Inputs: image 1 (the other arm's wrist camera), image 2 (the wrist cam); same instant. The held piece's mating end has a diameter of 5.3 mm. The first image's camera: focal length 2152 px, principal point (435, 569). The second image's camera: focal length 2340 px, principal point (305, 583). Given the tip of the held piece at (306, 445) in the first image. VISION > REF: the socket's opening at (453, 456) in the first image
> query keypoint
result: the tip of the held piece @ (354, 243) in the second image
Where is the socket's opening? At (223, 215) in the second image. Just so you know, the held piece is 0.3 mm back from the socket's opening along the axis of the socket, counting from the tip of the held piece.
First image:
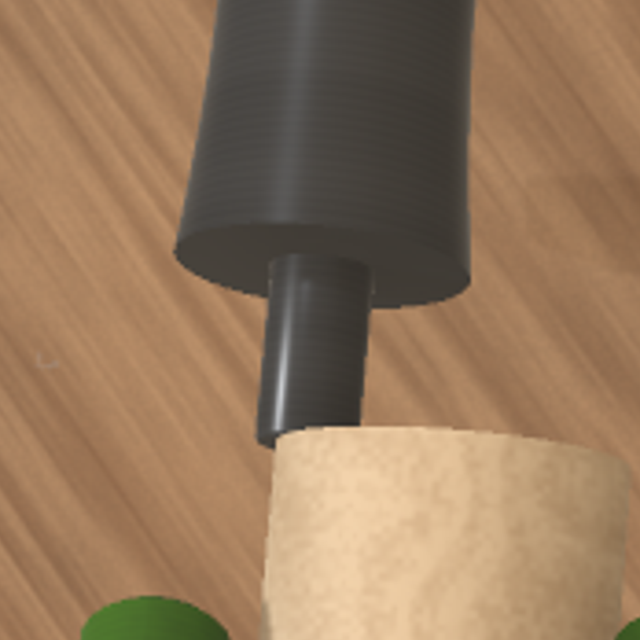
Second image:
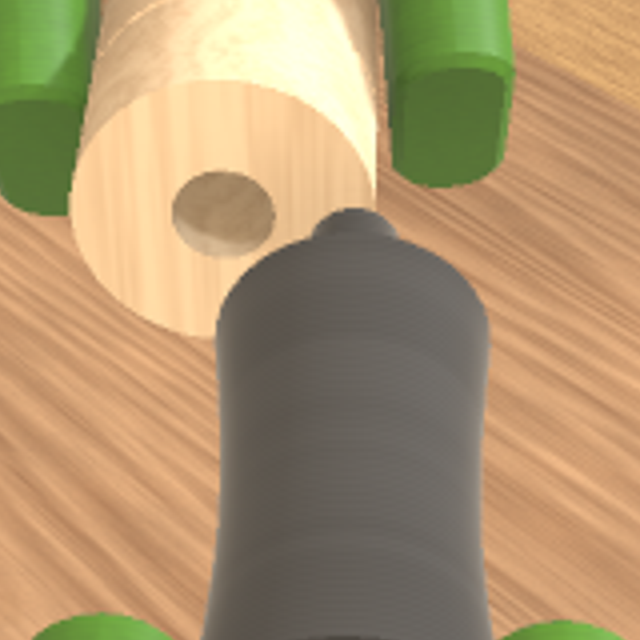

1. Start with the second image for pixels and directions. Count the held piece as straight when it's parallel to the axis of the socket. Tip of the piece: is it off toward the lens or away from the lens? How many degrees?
Toward the lens, 3°
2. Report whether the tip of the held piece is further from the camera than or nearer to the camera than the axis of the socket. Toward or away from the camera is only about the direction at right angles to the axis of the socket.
Further
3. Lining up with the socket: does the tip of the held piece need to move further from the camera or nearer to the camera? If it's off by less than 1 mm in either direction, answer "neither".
Nearer
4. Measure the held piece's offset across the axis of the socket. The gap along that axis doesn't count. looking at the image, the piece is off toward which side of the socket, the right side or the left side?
the right side
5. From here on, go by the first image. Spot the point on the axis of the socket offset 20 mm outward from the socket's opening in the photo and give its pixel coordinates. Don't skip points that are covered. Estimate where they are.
(483, 64)
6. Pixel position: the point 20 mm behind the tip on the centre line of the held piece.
(341, 68)
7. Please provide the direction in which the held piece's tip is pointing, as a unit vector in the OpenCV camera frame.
[-0.08, 0.99, -0.14]
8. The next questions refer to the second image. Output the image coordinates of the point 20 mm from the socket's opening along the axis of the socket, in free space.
(203, 430)
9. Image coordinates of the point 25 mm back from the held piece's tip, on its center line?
(349, 542)
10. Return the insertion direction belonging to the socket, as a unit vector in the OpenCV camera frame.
[0.02, -0.67, 0.74]
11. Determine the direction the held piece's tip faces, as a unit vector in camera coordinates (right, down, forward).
[0.03, -0.70, 0.71]
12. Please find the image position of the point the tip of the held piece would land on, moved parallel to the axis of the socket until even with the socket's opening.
(354, 240)
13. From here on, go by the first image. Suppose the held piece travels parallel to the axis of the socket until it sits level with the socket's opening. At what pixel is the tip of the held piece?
(305, 451)
